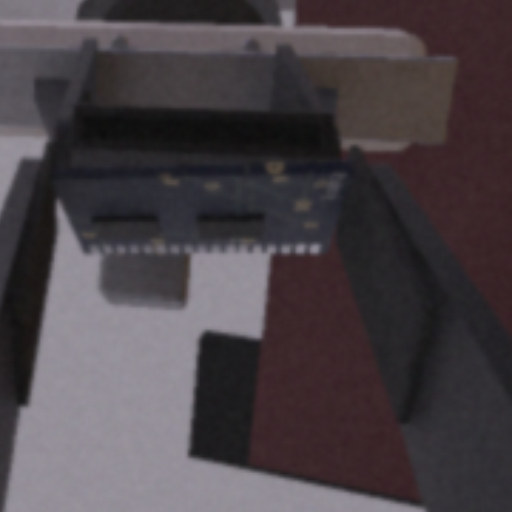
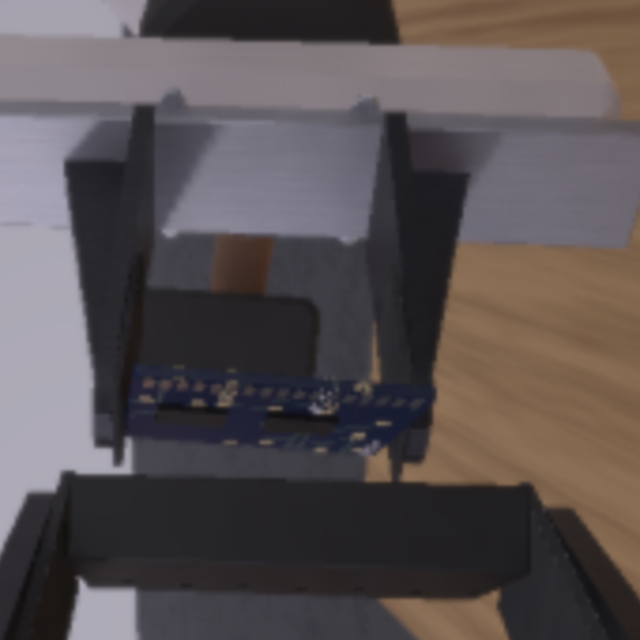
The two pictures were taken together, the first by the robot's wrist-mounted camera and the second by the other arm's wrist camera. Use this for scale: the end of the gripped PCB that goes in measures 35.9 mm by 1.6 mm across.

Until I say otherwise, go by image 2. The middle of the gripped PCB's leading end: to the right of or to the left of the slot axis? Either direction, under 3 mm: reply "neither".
neither
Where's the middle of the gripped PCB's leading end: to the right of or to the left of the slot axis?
Right
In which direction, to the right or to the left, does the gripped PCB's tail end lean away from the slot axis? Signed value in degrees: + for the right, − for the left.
-6
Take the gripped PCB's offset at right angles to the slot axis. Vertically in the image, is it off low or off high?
High
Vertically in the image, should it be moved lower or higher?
Lower
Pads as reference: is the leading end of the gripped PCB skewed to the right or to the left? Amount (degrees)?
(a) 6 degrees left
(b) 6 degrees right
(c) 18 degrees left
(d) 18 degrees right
b
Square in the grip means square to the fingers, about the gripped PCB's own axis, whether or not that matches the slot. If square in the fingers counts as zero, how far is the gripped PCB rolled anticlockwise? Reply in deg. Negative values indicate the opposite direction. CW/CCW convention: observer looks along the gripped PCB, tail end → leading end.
0
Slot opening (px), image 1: [201, 129]
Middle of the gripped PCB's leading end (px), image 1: [202, 249]
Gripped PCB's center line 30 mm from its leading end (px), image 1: [196, 169]
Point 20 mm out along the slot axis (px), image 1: [211, 67]
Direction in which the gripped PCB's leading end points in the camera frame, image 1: [0.18, 0.34, 0.92]
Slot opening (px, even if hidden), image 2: [279, 558]
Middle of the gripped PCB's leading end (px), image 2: [286, 381]
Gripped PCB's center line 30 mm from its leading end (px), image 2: [250, 441]
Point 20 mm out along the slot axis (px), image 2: [269, 580]
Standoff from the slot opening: 3 mm
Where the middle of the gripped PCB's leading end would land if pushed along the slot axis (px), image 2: [288, 372]
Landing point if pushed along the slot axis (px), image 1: [200, 256]
